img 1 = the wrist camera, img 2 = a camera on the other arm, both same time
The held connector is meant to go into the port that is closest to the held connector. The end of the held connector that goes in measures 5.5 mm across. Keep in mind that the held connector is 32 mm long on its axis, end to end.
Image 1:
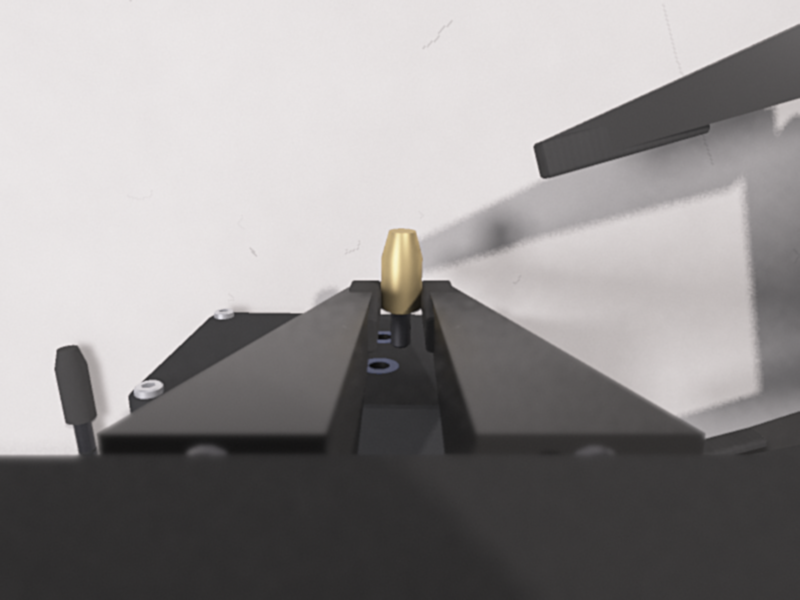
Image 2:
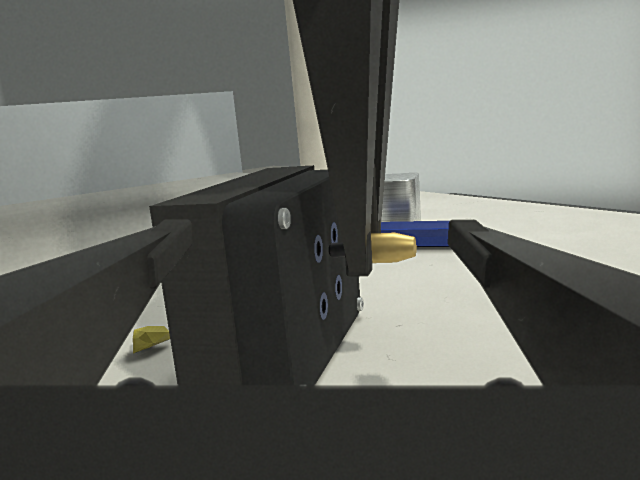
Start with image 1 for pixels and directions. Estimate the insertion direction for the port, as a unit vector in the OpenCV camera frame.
[-0.01, 0.96, 0.28]
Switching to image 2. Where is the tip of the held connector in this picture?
(330, 250)
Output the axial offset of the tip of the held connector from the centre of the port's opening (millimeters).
6.3
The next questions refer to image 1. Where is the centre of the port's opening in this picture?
(379, 365)
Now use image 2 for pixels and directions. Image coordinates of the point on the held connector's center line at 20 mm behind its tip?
(382, 248)
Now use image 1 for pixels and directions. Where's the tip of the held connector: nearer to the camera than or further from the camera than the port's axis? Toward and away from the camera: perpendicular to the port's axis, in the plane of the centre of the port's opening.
nearer
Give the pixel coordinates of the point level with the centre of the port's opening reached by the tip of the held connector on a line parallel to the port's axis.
(400, 367)
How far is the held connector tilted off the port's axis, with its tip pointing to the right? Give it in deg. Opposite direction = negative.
-1
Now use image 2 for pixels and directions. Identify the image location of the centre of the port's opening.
(318, 248)
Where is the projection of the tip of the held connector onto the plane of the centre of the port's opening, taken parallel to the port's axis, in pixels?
(313, 250)
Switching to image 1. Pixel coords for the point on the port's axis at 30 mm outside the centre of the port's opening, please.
(379, 259)
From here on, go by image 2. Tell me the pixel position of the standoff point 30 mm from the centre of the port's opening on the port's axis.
(395, 247)
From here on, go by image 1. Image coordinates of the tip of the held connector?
(400, 345)
